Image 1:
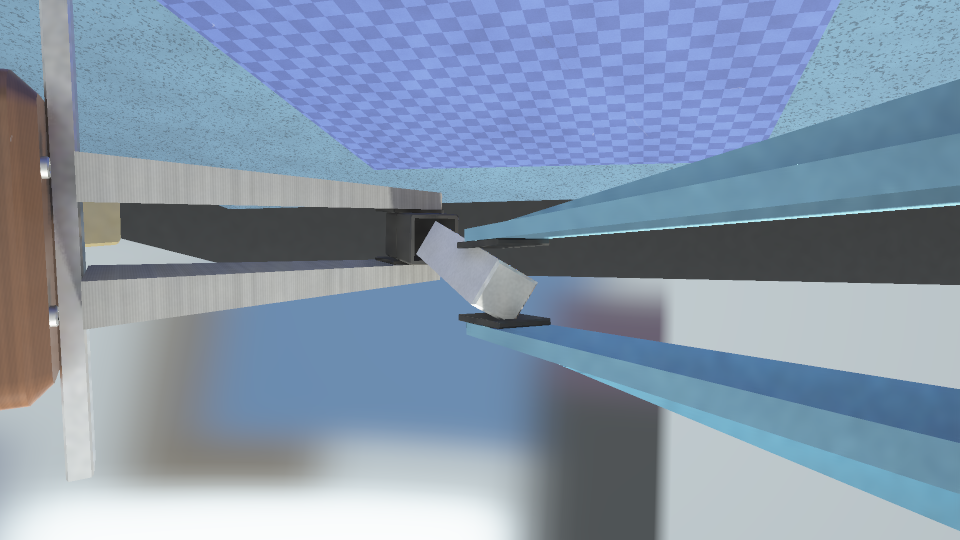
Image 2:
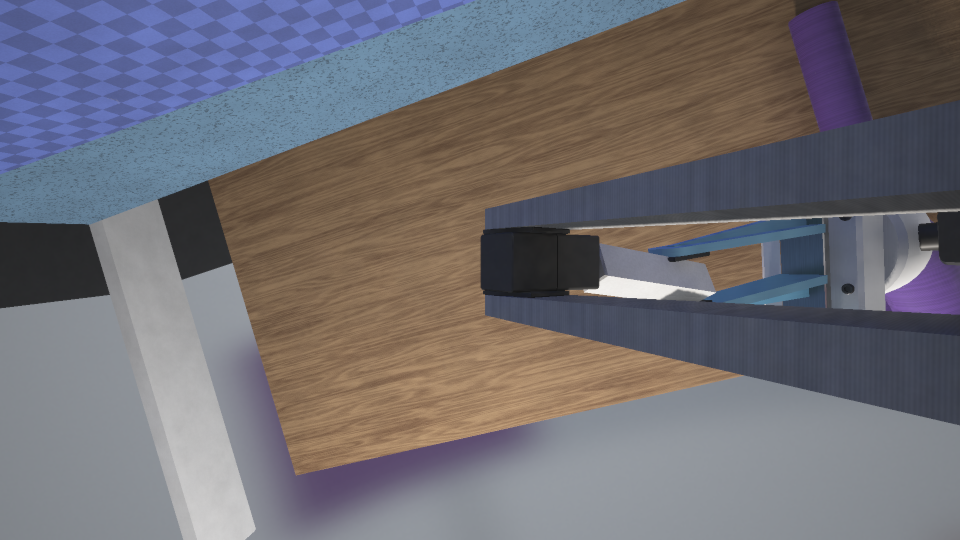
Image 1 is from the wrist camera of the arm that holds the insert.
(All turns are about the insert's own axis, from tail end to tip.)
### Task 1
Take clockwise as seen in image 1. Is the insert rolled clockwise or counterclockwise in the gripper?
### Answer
clockwise
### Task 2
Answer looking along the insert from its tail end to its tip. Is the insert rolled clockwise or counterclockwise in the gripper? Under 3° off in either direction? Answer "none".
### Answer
clockwise
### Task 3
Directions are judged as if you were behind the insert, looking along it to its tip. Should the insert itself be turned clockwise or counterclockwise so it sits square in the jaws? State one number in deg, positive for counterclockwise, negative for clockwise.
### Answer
29.0
